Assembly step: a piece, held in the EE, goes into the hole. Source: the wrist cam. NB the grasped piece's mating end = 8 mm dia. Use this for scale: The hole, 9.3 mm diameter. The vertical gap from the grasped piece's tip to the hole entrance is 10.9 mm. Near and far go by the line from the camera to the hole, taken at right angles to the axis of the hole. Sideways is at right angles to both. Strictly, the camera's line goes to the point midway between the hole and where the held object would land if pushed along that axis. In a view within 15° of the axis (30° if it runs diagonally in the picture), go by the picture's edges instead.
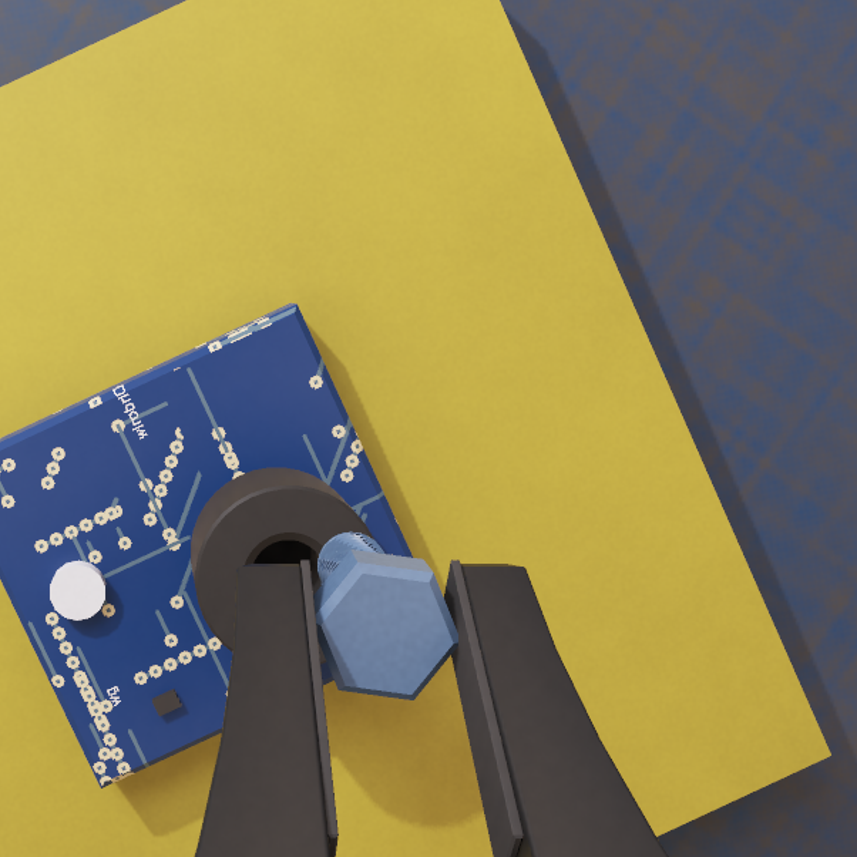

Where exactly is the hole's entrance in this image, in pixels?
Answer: [289, 579]

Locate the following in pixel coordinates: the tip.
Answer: [350, 564]

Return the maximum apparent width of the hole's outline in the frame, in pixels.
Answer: 75 px

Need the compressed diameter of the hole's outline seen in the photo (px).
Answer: 73 px

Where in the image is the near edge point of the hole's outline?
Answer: [269, 547]

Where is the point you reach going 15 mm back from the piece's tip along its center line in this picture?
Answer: [370, 602]

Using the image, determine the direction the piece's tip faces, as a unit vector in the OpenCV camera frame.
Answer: [0.02, -0.08, 1.00]

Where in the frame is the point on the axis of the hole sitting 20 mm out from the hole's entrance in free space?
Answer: [311, 624]

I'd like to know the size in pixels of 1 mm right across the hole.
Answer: 8.1

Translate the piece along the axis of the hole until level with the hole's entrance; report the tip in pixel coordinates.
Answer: [335, 544]

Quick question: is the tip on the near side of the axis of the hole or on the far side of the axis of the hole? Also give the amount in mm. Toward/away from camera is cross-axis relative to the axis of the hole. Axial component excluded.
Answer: near side, 0.7 mm

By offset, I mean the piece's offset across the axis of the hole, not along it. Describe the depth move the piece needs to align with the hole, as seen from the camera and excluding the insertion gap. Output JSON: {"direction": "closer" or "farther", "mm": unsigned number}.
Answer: {"direction": "farther", "mm": 0.7}

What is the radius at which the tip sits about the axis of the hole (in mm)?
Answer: 7.2 mm

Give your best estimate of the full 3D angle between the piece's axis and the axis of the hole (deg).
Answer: 3 degrees
